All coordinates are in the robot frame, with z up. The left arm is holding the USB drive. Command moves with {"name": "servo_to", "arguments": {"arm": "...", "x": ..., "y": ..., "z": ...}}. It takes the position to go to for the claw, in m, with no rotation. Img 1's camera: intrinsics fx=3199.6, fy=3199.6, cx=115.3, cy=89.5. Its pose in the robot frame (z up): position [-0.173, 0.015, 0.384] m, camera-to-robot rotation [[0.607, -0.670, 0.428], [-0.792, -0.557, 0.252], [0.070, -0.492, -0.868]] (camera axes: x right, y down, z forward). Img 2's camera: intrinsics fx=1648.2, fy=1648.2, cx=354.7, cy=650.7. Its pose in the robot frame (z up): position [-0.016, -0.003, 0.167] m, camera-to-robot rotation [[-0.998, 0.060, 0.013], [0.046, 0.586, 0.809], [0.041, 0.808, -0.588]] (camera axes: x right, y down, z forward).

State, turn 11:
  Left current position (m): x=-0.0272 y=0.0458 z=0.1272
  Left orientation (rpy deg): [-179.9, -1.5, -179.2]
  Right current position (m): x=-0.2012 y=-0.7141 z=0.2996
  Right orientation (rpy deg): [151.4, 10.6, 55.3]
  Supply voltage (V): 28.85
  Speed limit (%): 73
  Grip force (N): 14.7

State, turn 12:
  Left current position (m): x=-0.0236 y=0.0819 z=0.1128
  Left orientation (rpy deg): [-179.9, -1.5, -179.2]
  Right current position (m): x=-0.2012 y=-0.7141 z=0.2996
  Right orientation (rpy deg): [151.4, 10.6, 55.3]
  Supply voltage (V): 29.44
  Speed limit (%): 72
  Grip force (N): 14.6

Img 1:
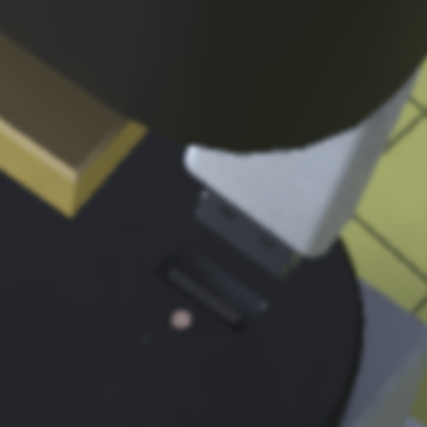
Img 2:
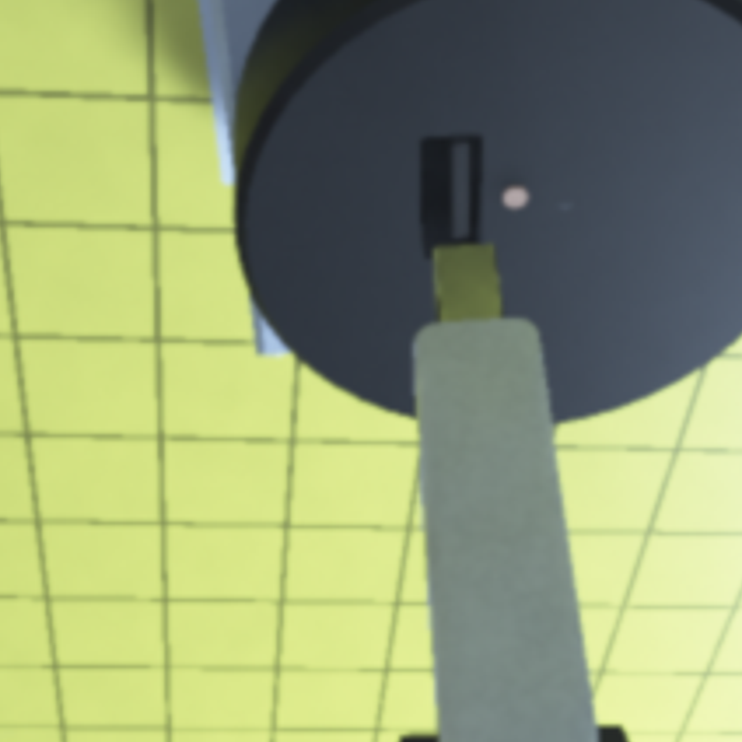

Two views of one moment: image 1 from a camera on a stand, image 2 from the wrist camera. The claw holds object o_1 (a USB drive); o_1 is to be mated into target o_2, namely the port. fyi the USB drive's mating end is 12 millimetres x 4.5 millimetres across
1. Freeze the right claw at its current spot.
{"name": "servo_to", "arguments": {"arm": "right", "x": -0.2012, "y": -0.7141, "z": 0.2996}}
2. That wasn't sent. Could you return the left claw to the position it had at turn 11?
{"name": "servo_to", "arguments": {"arm": "left", "x": -0.0272, "y": 0.0458, "z": 0.1272}}
